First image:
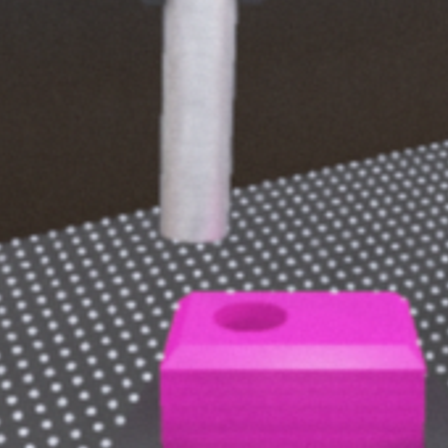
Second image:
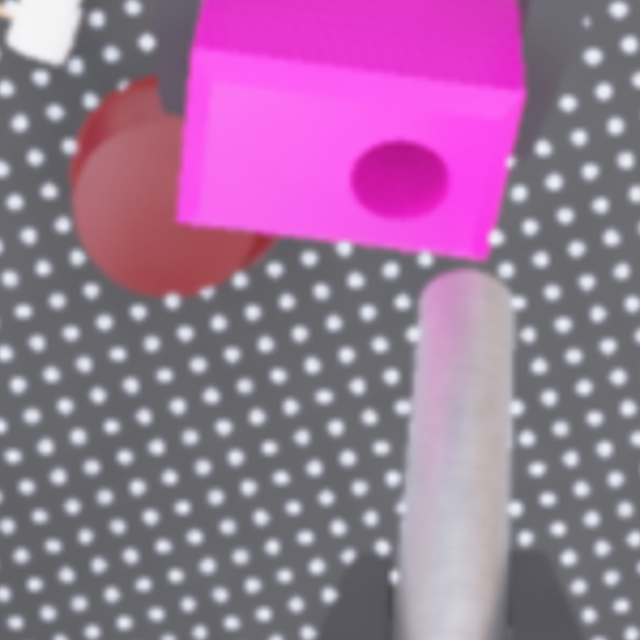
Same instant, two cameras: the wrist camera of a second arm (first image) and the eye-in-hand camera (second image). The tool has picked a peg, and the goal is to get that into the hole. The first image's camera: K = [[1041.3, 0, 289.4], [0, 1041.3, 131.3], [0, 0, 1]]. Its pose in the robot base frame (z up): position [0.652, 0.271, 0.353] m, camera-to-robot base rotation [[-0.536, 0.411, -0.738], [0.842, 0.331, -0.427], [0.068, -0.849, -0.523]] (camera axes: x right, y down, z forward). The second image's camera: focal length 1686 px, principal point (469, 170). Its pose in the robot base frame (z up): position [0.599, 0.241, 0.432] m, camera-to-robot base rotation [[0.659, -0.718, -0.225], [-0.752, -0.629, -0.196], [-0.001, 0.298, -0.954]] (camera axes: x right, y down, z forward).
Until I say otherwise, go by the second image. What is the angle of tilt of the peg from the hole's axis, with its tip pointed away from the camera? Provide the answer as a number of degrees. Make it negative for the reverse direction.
-2
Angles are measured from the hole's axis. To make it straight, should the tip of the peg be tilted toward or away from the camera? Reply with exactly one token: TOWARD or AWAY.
AWAY
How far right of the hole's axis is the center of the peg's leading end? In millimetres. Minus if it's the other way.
7.7
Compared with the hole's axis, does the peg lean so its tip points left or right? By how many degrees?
right, 3°
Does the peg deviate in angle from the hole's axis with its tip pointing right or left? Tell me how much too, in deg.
right, 3°
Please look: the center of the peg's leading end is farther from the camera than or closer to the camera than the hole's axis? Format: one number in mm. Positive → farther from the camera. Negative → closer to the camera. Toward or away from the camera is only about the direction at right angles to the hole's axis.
10.0
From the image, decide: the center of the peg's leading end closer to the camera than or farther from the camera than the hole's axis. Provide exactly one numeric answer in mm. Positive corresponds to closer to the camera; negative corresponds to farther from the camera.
-10.0
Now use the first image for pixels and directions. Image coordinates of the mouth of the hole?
(250, 316)
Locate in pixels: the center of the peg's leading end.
(194, 231)
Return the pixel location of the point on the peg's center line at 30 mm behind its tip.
(199, 43)
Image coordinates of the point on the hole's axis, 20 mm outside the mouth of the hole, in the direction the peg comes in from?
(249, 191)
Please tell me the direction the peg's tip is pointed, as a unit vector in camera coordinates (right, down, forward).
[-0.05, 0.98, 0.19]
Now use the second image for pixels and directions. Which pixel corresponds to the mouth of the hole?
(400, 180)
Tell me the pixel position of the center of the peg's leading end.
(467, 306)
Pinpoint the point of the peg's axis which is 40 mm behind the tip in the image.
(452, 586)
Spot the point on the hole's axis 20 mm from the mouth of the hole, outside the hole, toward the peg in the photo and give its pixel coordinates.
(397, 292)
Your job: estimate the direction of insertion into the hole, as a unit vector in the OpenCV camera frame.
[-0.02, -0.59, 0.81]
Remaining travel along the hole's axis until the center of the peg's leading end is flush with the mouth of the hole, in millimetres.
10.7 mm
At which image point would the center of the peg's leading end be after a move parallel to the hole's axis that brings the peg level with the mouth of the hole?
(465, 247)
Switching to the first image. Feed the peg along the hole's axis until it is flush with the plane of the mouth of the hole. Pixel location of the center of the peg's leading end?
(195, 294)
